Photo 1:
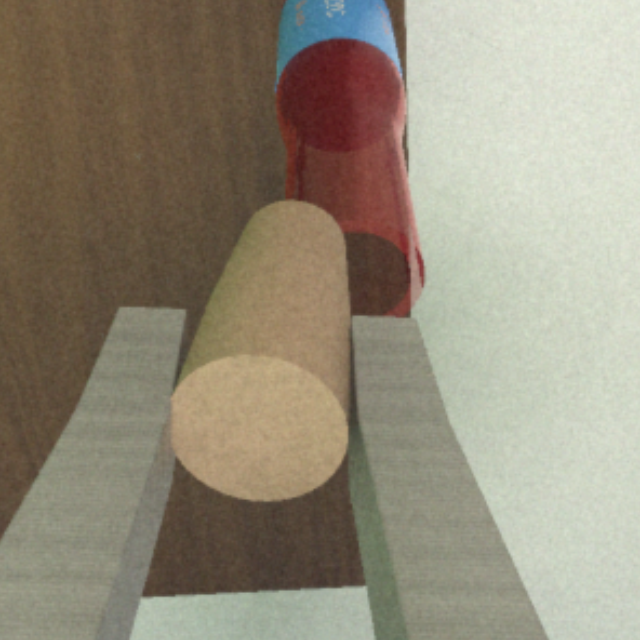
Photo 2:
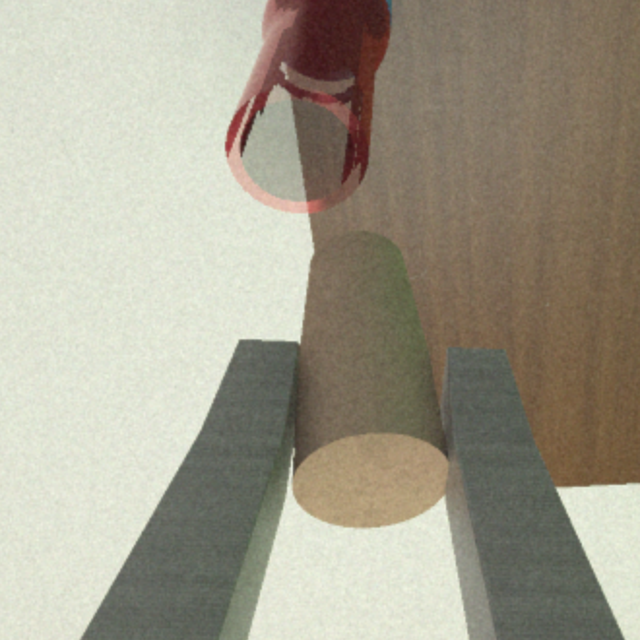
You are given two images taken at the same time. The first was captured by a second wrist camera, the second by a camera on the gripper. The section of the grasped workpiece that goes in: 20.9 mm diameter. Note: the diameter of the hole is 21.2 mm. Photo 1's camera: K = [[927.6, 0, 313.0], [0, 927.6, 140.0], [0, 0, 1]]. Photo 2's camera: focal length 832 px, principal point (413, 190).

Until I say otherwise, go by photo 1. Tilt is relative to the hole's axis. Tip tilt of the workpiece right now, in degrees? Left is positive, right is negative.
-5°
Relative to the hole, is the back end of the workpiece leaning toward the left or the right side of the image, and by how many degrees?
Toward the left side, 5 degrees
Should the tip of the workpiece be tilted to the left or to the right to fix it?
The tip should be tilted to the left.
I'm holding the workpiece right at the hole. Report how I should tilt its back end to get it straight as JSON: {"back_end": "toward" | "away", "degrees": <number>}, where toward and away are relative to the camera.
{"back_end": "away", "degrees": 7}
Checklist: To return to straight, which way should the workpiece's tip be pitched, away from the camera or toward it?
The tip should be pitched 7° toward the camera.
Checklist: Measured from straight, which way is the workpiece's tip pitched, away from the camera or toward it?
The tip is pitched 7° away from the camera.
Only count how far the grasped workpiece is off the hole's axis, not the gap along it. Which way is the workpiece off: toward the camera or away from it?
Toward the camera, 17.2 mm.
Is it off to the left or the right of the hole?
left
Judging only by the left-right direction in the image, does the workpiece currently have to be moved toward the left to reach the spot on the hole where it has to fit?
No
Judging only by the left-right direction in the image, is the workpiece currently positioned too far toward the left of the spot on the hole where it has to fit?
Yes
